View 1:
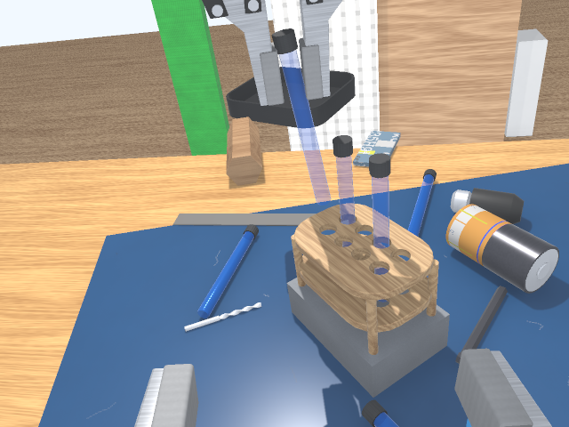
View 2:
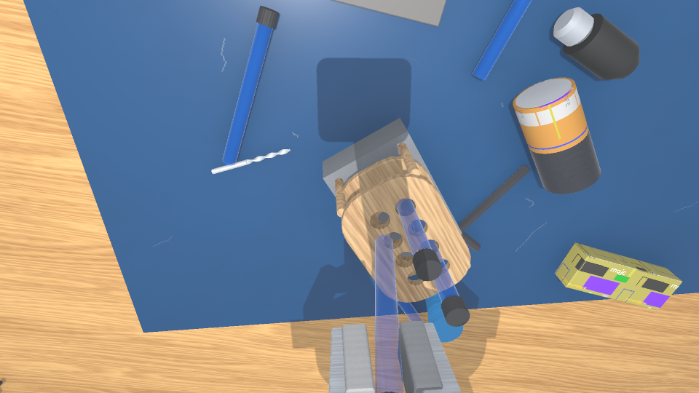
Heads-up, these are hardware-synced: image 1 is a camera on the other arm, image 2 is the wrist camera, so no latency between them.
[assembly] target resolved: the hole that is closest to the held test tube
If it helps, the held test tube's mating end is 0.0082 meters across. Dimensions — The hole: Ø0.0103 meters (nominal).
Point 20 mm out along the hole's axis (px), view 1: [325, 199]
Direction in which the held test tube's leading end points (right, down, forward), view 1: [0.24, 0.81, 0.54]
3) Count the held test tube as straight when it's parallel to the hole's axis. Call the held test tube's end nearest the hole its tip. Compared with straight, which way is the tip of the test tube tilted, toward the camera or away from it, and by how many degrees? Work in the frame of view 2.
Away from the camera, 2°
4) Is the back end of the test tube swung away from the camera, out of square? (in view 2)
No
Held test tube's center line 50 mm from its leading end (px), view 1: [303, 117]
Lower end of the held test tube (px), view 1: [323, 201]
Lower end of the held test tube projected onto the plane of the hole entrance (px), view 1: [326, 229]
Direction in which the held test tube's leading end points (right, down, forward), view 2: [0.06, -0.44, 0.89]
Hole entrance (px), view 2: [380, 220]
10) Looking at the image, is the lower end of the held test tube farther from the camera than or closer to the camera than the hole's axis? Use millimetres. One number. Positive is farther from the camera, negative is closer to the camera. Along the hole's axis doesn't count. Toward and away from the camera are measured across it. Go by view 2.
-0.2
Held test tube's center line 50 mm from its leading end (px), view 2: [386, 318]
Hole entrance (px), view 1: [328, 229]
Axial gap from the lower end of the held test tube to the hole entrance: 19.0 mm
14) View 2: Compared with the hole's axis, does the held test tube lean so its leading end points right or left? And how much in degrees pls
Right, 6°
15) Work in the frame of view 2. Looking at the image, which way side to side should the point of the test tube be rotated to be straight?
Left
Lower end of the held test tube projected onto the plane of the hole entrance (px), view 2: [378, 220]
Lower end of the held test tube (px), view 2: [383, 241]
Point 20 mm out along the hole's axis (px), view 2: [385, 242]
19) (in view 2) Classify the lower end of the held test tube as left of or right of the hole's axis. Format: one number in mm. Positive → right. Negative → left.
-0.7
